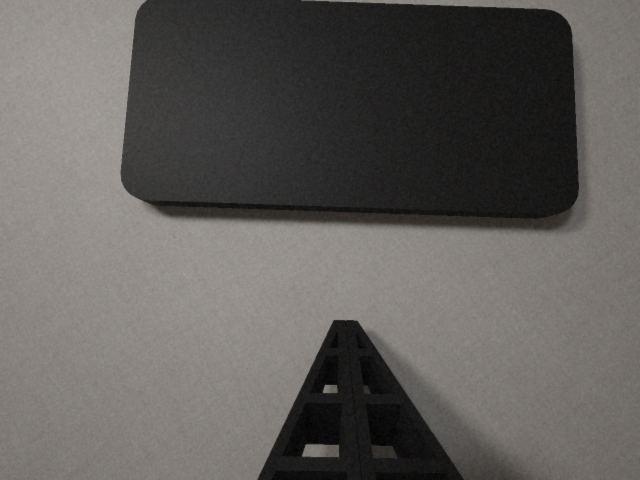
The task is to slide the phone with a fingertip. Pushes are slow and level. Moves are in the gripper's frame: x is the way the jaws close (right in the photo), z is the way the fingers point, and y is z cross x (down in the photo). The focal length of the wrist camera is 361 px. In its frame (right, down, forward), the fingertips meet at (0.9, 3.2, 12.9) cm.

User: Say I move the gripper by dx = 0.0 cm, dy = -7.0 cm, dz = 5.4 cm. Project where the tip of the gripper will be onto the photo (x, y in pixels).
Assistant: (348, 95)

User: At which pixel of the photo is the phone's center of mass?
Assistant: (350, 107)

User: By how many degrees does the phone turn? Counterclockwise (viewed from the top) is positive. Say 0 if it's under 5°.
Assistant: 0
